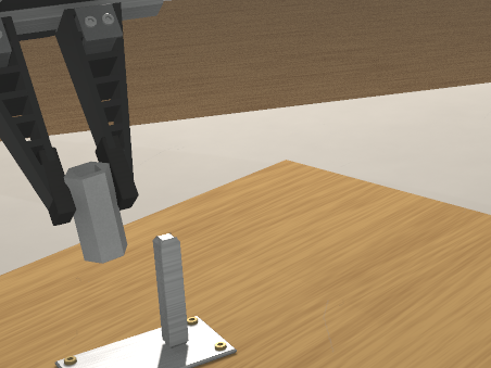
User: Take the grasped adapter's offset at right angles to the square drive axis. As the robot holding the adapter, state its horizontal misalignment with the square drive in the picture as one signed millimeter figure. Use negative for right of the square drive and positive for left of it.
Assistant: +26.0 mm
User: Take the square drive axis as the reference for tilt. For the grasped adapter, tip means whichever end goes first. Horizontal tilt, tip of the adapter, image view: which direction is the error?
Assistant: Right
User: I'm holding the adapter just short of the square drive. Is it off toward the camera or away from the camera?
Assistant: It's off toward the camera.
